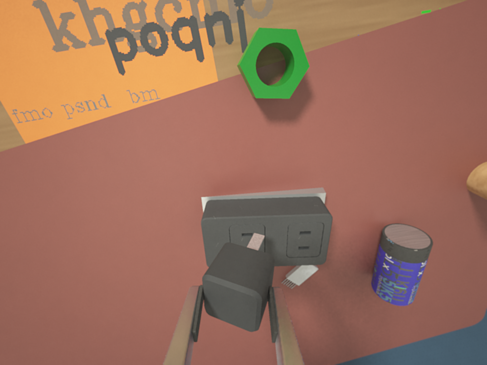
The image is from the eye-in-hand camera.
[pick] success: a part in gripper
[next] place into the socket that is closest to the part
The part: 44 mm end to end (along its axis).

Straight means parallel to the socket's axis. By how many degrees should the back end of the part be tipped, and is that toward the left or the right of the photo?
21°, toward the right.
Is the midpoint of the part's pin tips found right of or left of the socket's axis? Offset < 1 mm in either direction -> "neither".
Right
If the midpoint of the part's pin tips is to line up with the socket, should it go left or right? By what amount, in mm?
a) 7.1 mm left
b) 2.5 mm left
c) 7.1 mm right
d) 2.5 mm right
a
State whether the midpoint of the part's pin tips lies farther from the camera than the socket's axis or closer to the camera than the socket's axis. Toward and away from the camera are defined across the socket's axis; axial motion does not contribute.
Closer
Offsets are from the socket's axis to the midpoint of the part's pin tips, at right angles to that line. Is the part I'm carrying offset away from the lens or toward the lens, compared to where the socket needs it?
It's offset toward the lens.
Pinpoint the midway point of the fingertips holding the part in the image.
(236, 290)
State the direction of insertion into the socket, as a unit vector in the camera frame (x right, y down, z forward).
[-0.01, -0.43, 0.90]
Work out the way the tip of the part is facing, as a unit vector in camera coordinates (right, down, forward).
[0.35, -0.41, 0.84]
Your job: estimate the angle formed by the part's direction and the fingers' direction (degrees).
22 degrees
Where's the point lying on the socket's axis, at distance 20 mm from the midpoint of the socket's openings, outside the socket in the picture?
(248, 265)
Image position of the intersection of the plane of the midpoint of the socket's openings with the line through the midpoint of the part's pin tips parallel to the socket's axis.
(257, 229)
